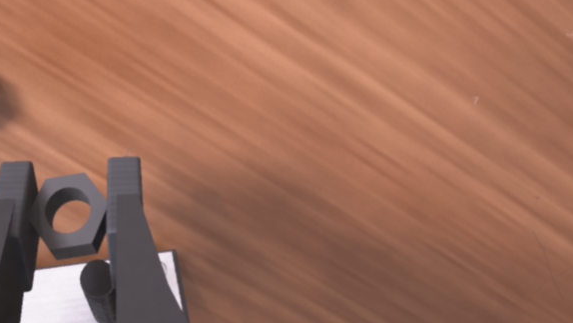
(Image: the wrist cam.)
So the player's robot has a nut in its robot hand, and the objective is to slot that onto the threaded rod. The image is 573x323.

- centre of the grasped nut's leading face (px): (74, 222)
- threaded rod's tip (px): (97, 278)
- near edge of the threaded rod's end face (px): (103, 296)
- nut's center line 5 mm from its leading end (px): (70, 214)
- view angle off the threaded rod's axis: 14°
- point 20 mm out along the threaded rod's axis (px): (90, 256)
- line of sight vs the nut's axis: 21°
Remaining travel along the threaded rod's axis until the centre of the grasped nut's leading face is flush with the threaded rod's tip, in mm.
Unclear when looking along the axis: roughly 22 to 39 mm. A look from the side would help.
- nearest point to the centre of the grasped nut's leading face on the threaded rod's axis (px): (88, 248)
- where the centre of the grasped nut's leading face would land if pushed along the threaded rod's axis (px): (85, 254)
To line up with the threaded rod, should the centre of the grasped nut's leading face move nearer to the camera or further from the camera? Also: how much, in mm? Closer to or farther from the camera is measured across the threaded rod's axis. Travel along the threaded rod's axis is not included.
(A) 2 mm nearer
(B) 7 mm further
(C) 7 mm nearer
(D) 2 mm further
C
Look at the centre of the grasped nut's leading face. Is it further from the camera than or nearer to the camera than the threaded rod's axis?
further
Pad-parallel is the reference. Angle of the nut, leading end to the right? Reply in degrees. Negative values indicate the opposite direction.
4
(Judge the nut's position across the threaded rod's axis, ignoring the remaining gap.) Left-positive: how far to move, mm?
-1 mm
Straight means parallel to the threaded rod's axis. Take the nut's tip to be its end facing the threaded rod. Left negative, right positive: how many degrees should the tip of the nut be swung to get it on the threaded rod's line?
-4°
